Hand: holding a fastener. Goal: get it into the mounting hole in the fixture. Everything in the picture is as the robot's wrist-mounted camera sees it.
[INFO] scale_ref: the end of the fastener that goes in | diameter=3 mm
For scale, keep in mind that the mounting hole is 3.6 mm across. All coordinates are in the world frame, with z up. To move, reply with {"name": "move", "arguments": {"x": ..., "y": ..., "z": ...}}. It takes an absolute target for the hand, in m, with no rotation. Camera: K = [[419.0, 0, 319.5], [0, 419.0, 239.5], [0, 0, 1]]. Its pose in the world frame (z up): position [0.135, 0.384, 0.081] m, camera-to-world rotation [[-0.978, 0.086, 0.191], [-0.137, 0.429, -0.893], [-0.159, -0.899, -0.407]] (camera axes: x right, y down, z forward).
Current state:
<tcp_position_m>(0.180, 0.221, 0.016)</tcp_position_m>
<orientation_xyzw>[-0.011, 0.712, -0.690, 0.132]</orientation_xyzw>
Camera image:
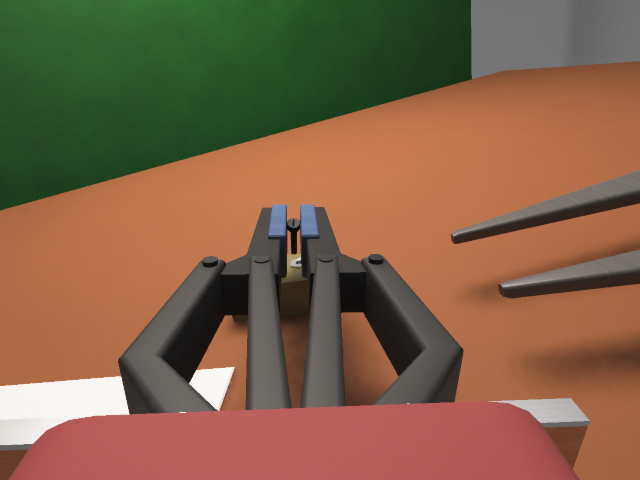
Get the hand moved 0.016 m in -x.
{"name": "move", "arguments": {"x": 0.164, "y": 0.221, "z": 0.016}}
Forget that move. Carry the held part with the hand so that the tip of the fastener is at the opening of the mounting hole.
{"name": "move", "arguments": {"x": 0.178, "y": 0.223, "z": 0.012}}
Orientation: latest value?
[-0.011, 0.712, -0.690, 0.132]
